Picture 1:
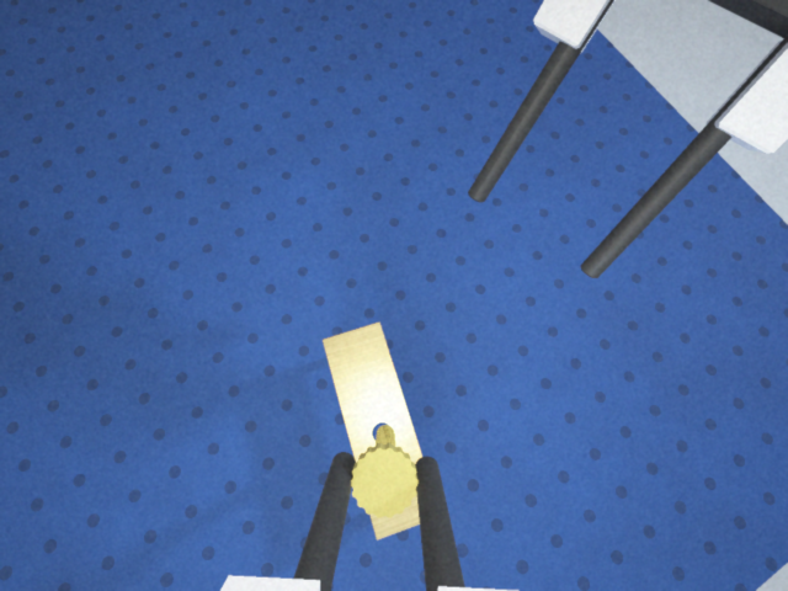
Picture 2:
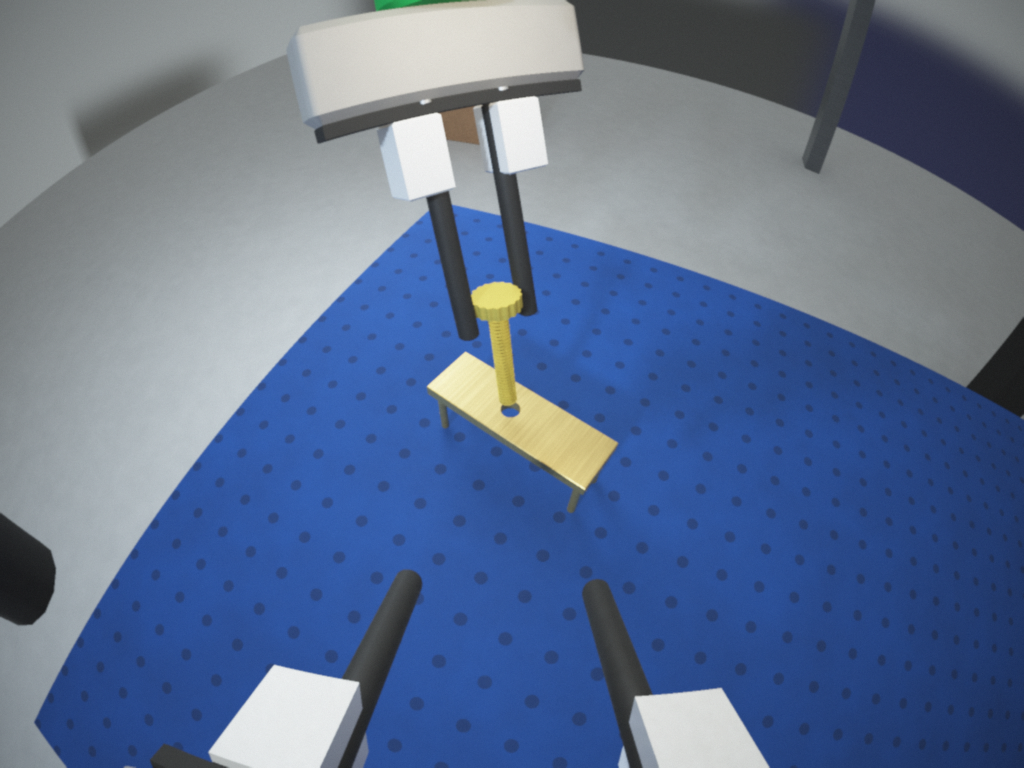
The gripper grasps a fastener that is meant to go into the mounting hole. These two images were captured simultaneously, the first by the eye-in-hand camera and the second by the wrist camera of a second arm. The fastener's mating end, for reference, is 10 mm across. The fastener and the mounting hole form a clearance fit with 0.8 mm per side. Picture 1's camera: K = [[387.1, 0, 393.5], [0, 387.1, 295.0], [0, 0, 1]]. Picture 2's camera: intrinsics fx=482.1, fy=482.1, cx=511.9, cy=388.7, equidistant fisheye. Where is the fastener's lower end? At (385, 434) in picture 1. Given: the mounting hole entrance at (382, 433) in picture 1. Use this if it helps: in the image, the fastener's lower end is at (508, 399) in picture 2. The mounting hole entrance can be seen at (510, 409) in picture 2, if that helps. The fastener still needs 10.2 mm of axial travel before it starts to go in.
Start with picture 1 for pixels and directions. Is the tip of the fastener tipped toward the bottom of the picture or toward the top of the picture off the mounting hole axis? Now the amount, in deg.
up, 11 degrees

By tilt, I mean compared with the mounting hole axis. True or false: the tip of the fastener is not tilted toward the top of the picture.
False
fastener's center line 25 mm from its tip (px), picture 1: (385, 448)
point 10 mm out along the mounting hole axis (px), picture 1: (382, 434)

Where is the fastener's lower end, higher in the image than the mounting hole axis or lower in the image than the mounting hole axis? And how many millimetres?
0 mm

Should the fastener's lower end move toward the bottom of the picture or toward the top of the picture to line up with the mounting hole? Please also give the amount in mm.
0 mm
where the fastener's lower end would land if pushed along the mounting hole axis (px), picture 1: (385, 433)
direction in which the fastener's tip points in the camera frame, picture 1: [-0.01, 0.10, 1.00]
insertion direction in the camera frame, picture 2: [-0.03, 0.62, 0.78]
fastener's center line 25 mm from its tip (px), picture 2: (503, 364)
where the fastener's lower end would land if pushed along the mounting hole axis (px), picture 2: (507, 410)
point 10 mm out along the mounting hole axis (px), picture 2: (510, 398)

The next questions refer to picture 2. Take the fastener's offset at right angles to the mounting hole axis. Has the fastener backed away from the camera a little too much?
No

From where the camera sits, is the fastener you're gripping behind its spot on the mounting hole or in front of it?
In front
